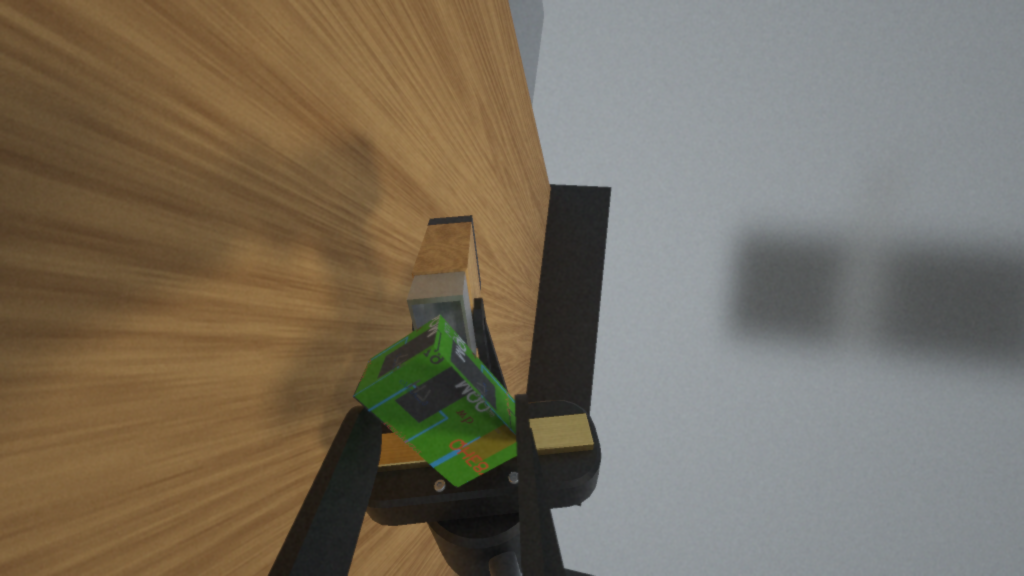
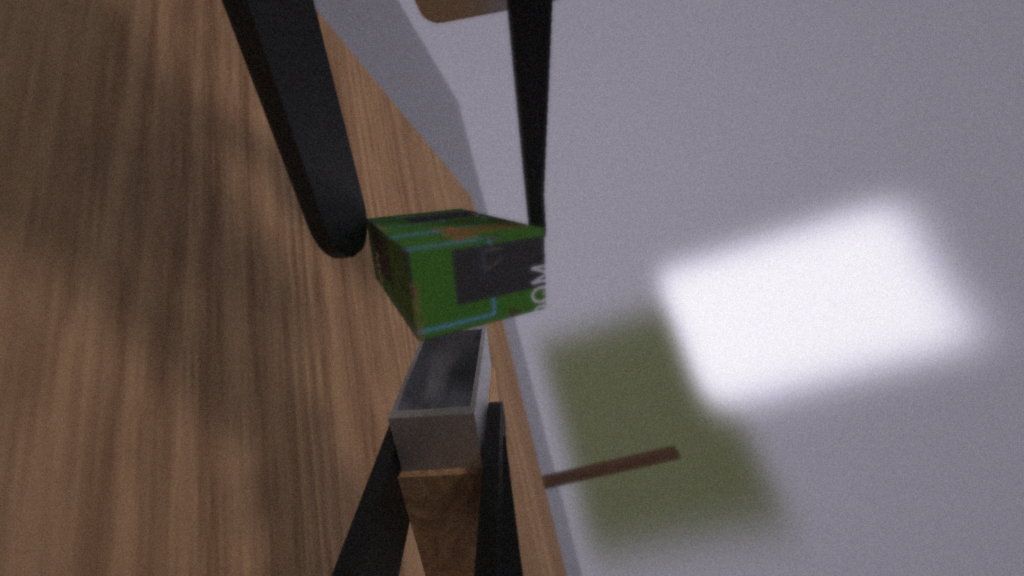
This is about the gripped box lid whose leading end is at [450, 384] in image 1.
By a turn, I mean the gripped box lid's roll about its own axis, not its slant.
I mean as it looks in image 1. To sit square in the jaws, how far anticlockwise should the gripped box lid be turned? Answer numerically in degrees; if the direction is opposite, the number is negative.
-29
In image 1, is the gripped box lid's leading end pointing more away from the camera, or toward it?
away
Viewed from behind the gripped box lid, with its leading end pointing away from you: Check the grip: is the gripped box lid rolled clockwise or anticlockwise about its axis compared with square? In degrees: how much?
anticlockwise, 29°
